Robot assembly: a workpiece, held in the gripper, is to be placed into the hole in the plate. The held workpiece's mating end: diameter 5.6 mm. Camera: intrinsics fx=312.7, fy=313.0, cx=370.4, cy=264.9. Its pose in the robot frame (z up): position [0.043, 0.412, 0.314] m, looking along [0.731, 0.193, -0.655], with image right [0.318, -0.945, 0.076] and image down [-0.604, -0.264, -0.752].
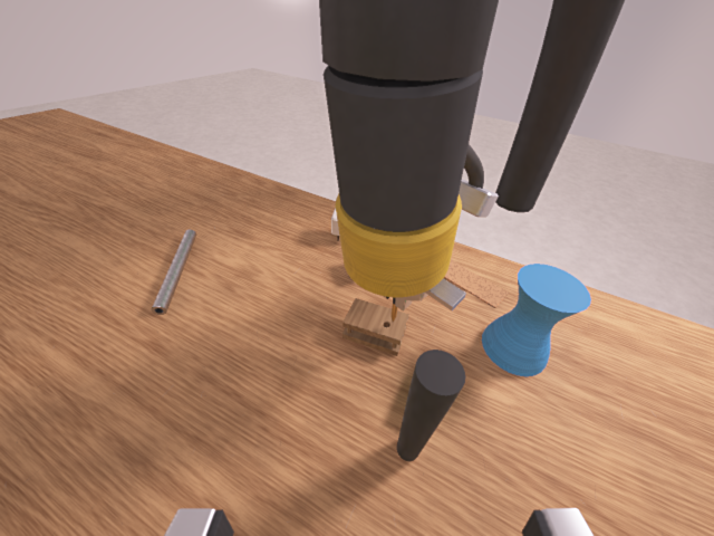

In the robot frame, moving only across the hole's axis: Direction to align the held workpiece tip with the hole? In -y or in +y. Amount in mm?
+y, 6 mm
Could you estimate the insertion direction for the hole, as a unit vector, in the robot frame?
[0.00, 0.00, -1.00]
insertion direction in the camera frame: [-0.08, 0.75, 0.65]
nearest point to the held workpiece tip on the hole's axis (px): [387, 318]
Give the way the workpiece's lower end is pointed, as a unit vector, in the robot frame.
[-0.05, -0.04, -1.00]
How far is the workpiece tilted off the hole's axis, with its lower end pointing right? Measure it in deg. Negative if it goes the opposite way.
2
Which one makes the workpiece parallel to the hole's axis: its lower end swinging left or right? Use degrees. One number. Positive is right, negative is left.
-2
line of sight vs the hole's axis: 39°
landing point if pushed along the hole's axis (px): [391, 327]
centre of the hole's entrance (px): [386, 324]
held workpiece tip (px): [392, 321]
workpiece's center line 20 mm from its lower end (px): [394, 307]
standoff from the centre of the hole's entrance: 9 mm
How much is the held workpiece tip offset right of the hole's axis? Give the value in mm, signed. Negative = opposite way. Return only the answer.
6
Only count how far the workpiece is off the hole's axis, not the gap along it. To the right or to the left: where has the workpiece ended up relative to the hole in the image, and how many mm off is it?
To the right, 6 mm
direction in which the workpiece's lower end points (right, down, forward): [-0.06, 0.79, 0.61]
